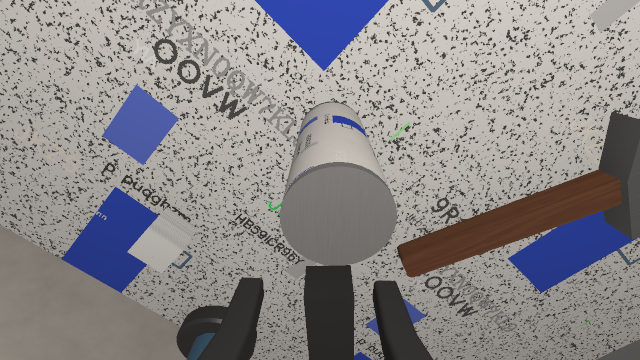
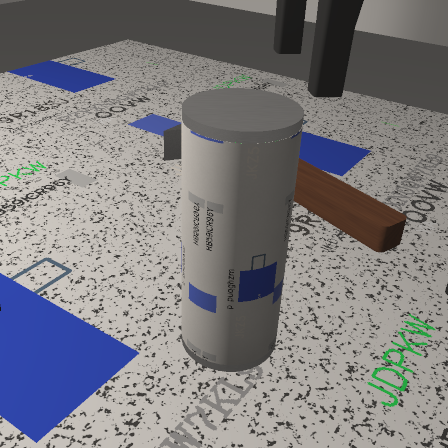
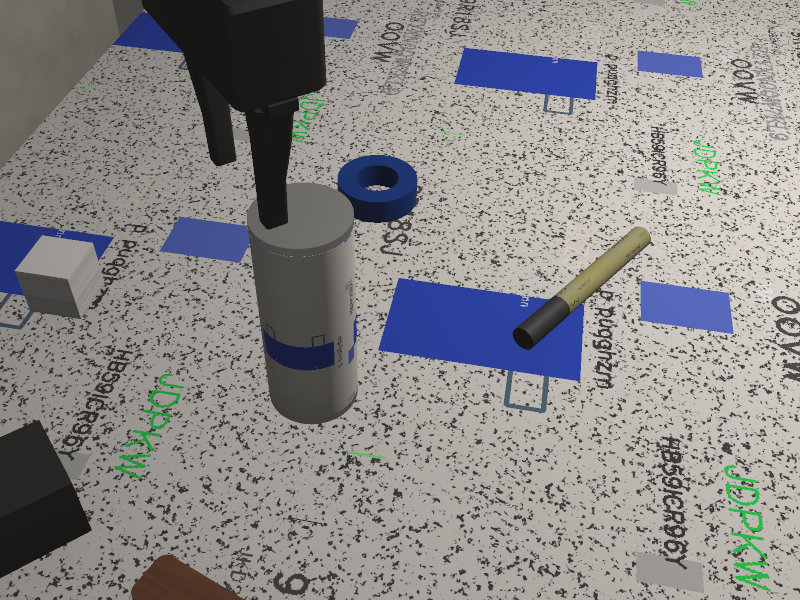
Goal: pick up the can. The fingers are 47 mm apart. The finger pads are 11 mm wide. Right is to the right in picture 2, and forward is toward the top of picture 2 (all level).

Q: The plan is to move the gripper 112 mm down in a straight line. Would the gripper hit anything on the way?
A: Yes
